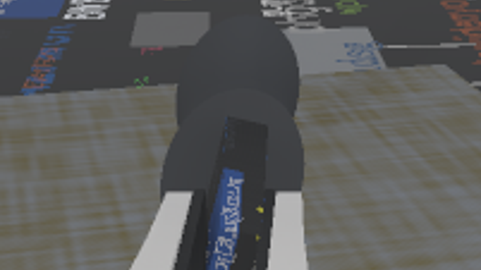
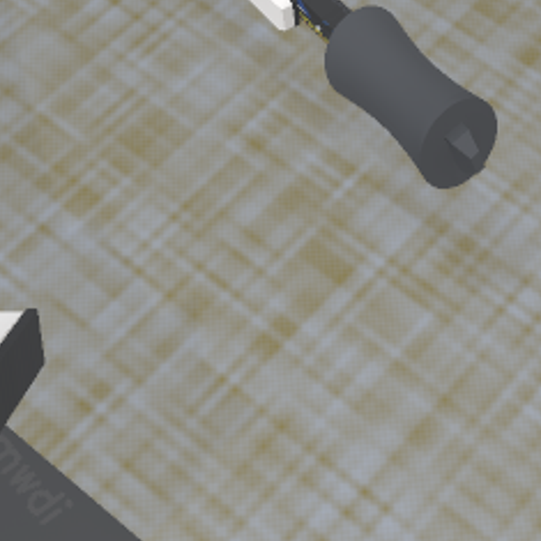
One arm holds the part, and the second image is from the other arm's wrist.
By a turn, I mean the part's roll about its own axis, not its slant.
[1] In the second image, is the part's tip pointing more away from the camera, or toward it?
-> toward
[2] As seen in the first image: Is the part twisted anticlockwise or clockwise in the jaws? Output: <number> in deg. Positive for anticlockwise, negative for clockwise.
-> -15
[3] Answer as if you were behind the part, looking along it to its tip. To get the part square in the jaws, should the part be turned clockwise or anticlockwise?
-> anticlockwise
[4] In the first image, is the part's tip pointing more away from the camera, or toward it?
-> away
